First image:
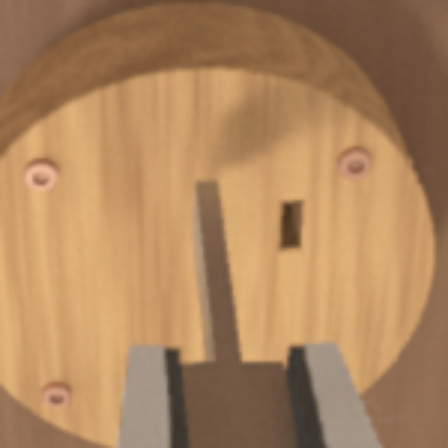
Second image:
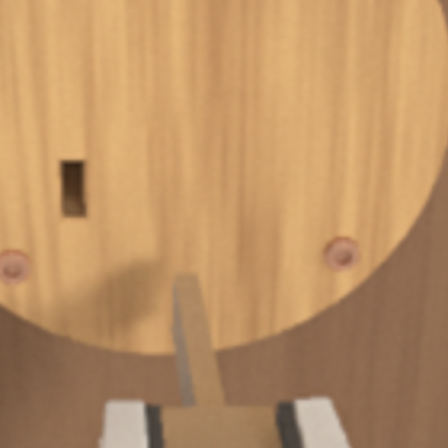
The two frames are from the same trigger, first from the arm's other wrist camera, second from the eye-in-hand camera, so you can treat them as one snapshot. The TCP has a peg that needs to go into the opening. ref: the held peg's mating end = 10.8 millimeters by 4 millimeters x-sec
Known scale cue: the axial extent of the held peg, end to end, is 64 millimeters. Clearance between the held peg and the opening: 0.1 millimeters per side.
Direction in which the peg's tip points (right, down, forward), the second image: [0.00, -0.33, 0.94]
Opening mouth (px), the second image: (72,191)
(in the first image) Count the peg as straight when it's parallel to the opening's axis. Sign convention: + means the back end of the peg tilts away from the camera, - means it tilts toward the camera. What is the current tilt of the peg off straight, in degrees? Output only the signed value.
+5
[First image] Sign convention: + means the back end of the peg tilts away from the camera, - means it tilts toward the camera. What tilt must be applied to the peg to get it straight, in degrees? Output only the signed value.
-5
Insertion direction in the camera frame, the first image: [0.00, -0.47, 0.88]
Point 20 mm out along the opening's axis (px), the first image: (307,290)
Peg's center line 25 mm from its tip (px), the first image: (216,303)
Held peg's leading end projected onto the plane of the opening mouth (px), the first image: (198,164)
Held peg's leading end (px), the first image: (204,206)
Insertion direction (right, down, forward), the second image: [0.00, -0.41, 0.91]
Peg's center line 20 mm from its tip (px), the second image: (195,362)
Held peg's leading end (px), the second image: (184,303)
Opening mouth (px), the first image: (292,226)
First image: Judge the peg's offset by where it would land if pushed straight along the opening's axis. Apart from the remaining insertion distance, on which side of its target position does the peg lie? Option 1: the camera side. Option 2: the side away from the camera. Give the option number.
1
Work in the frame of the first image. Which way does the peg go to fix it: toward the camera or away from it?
Away from the camera, 17.8 mm.
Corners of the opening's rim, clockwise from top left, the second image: (59,162), (84,161), (86,219), (61,220)
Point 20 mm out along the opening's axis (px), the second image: (73,249)
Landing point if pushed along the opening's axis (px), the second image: (178,261)
